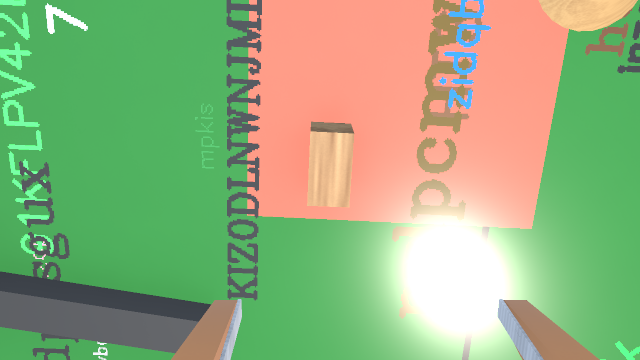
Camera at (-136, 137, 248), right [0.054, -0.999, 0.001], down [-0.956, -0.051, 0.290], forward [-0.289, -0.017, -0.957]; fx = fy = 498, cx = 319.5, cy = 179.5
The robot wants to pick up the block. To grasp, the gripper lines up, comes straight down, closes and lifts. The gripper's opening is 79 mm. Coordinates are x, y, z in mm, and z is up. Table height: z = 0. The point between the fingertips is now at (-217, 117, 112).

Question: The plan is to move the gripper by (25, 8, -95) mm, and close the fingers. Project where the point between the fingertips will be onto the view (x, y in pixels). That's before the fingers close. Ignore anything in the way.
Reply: (337, 154)

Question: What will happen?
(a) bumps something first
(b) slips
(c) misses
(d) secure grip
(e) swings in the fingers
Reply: d

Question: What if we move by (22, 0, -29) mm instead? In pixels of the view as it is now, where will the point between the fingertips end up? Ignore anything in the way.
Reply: (367, 208)
